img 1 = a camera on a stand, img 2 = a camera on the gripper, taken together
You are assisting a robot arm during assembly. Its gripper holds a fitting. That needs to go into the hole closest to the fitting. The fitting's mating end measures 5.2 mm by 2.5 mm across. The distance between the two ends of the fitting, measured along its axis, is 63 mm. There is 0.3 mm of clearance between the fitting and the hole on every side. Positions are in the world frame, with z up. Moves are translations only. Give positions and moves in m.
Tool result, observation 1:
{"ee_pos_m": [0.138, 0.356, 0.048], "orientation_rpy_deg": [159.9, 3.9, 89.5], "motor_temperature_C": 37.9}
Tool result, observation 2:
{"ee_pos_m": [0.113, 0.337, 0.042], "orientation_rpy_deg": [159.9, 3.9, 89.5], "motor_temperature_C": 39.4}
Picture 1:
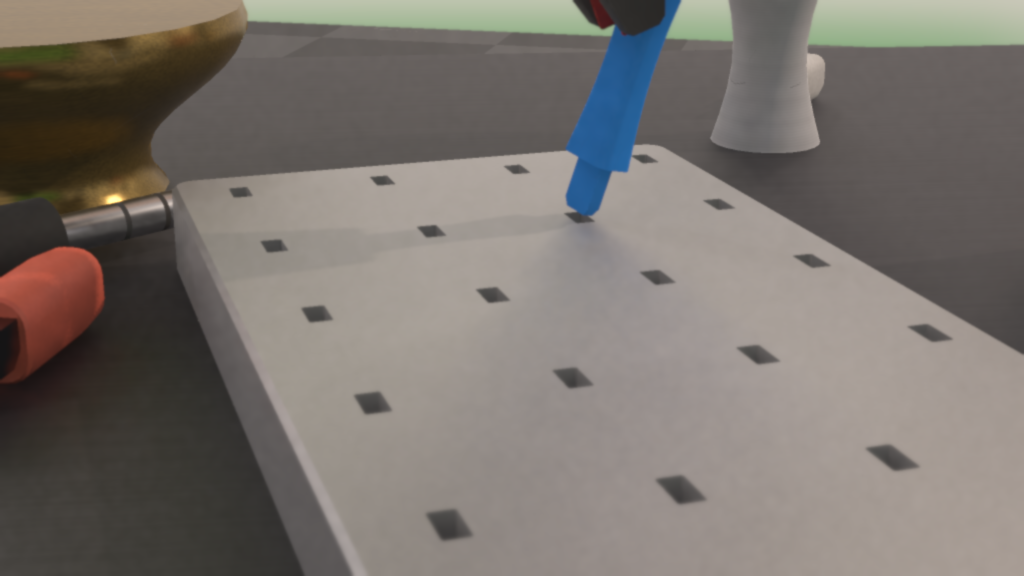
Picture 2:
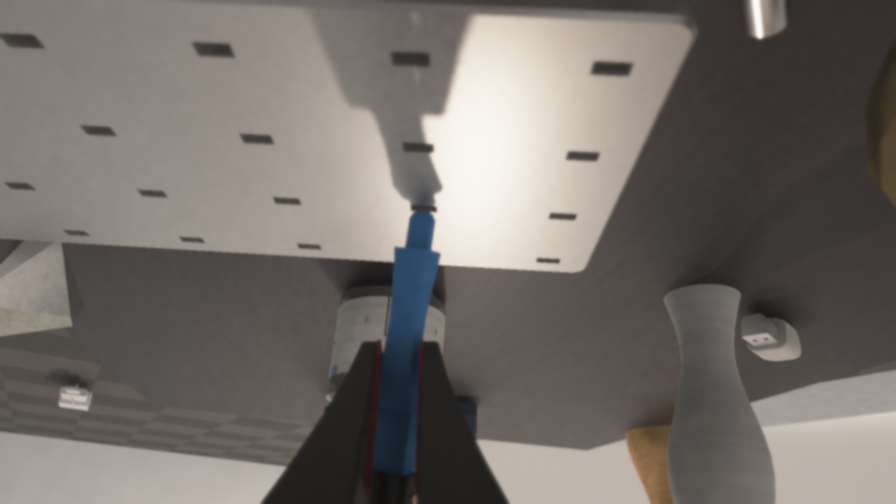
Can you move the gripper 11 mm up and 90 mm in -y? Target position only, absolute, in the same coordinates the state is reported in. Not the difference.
[0.113, 0.247, 0.053]

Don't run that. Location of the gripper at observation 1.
[0.138, 0.356, 0.048]

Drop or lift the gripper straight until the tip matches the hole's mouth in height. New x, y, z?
[0.113, 0.337, 0.041]
